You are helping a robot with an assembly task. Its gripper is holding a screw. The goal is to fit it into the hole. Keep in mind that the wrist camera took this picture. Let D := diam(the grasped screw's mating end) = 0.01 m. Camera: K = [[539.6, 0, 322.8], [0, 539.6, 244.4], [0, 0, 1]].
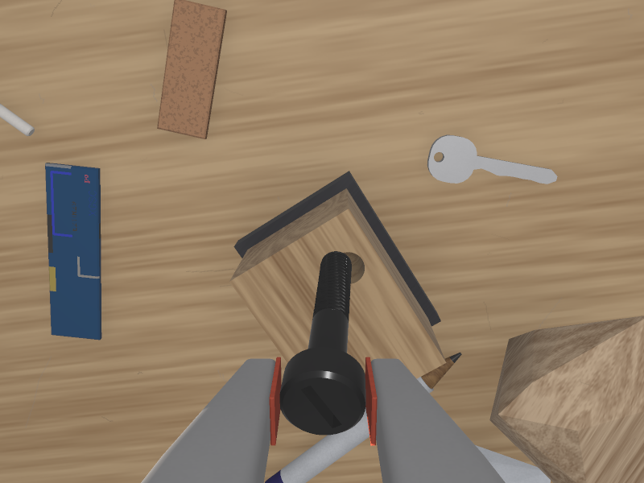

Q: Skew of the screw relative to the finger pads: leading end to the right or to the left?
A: right

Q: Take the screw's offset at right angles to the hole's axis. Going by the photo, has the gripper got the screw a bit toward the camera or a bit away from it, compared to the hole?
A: A bit toward the camera, 3 mm.

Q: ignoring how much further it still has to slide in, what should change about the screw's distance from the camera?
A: make it farther

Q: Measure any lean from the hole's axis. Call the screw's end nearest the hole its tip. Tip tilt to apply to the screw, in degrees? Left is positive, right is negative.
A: +3°

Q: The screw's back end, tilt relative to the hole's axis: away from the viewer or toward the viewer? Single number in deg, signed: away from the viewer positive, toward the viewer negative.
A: 13

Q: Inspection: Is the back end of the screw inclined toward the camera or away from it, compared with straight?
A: The back end is inclined 13° away from the camera.

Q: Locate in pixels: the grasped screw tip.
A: x=336, y=264

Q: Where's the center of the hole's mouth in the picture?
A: x=347, y=268

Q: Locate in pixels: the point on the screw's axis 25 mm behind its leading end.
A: x=331, y=310

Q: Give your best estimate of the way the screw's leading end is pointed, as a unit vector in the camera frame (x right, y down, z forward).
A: [0.07, -0.48, 0.88]

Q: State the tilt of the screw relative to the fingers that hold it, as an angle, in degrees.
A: 14

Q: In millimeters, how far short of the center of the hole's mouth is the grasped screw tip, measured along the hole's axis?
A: 6 mm

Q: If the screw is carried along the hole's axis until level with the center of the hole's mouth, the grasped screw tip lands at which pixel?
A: x=336, y=258
